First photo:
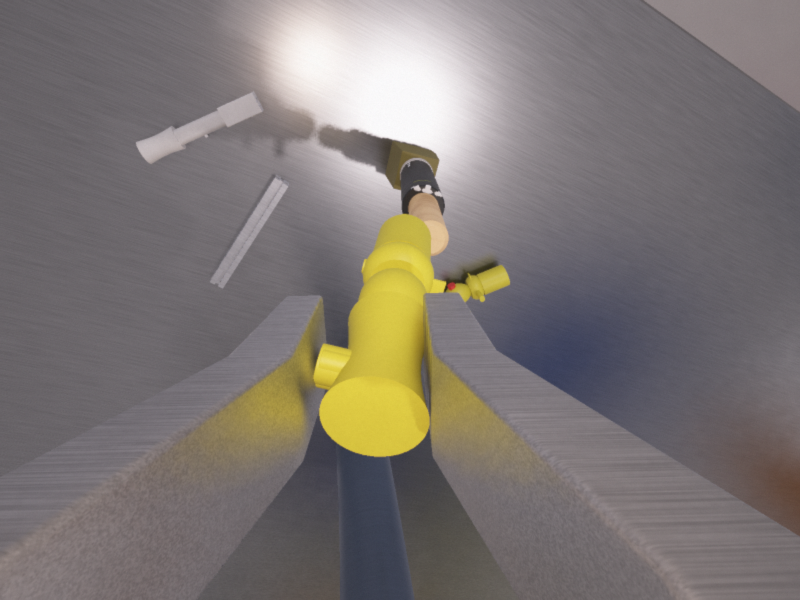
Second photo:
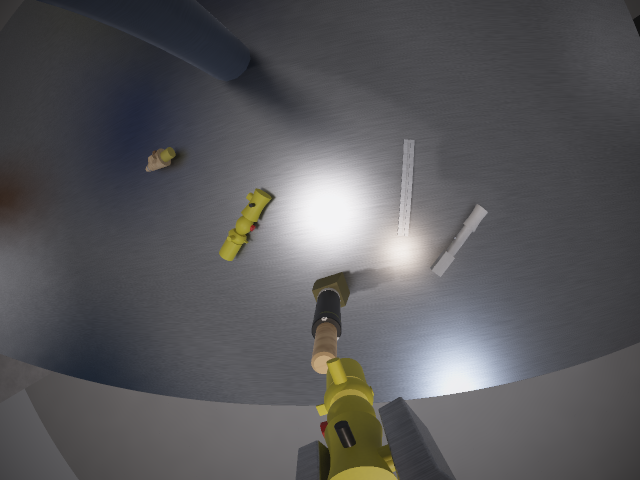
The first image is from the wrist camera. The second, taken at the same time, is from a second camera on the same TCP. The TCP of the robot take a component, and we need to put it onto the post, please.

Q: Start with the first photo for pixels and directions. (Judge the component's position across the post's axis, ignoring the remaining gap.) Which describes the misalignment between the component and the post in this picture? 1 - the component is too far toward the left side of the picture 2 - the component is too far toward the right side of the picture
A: 1
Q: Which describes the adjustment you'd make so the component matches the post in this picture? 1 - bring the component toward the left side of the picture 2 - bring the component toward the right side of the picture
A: 2
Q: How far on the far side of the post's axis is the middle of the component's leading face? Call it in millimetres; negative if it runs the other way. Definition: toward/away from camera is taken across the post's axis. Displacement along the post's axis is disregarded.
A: -6
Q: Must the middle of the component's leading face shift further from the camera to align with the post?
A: Yes
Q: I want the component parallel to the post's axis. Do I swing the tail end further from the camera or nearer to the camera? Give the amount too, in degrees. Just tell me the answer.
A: 4 degrees nearer
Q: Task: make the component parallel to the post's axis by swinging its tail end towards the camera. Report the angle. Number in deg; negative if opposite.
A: 4
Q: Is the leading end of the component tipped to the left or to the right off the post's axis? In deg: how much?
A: 5 degrees right
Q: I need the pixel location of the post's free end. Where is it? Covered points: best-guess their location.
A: [430, 240]
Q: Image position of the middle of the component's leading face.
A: [404, 239]
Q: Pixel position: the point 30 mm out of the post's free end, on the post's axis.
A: [437, 271]
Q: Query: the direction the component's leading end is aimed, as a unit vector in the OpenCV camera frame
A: [0.07, -0.51, 0.86]
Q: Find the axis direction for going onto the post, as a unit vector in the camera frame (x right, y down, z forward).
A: [-0.01, -0.44, 0.90]
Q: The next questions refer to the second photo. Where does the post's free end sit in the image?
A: [324, 364]
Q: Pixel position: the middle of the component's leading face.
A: [345, 374]
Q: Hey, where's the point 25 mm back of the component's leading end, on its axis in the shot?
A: [348, 397]
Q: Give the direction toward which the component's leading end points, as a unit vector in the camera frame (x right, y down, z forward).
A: [0.01, -0.01, 1.00]
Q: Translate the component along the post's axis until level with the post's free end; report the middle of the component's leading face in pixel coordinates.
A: [344, 362]
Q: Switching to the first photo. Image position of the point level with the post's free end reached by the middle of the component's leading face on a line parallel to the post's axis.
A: [404, 227]
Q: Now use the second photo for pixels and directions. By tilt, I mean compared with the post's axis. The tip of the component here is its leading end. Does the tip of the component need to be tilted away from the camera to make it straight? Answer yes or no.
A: no
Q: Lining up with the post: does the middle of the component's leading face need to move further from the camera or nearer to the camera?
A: Further
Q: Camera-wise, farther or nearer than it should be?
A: Nearer
